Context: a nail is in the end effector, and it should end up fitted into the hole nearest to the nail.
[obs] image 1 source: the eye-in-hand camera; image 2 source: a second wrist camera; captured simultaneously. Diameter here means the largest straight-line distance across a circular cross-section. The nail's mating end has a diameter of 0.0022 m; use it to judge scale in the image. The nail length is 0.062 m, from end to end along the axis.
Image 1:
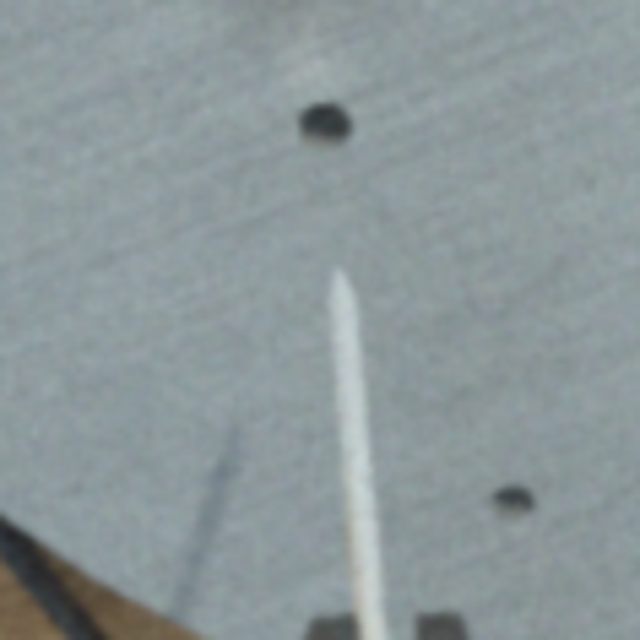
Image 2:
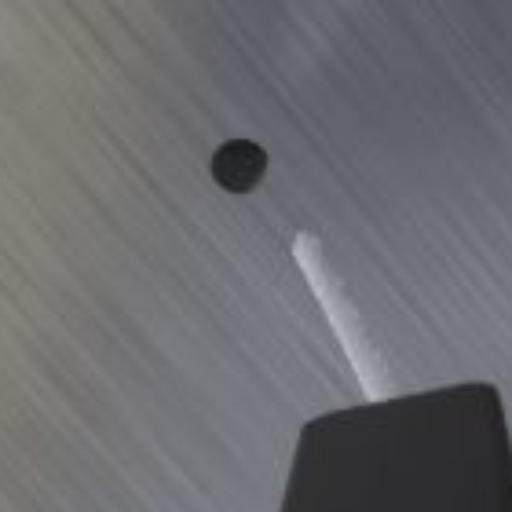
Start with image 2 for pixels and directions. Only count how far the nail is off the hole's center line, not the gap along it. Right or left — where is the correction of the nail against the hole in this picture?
Left

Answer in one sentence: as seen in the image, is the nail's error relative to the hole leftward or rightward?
Its error is rightward.

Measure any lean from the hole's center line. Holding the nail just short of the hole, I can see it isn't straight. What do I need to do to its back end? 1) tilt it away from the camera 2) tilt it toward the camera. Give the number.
1

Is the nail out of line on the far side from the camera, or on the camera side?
On the camera side, 1.5 mm.

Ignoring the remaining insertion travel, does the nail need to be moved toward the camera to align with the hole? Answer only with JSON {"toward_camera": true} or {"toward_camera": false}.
{"toward_camera": false}

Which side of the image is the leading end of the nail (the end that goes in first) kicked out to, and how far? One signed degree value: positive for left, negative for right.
11°
